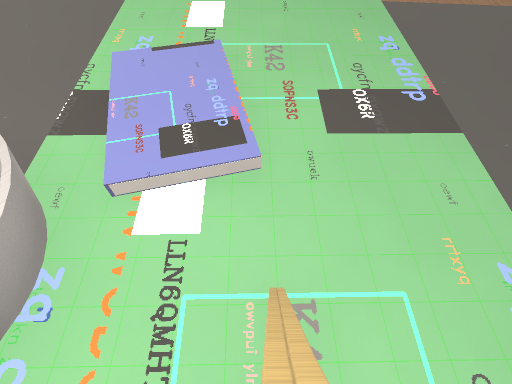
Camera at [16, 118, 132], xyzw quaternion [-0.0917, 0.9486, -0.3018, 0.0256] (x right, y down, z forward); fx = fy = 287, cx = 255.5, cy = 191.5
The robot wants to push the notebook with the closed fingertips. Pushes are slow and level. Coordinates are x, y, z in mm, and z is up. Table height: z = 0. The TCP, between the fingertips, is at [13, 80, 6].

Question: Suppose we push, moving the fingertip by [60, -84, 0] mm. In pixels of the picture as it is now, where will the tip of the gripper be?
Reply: [200, 138]

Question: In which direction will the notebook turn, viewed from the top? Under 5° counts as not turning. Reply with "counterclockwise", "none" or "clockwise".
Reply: none
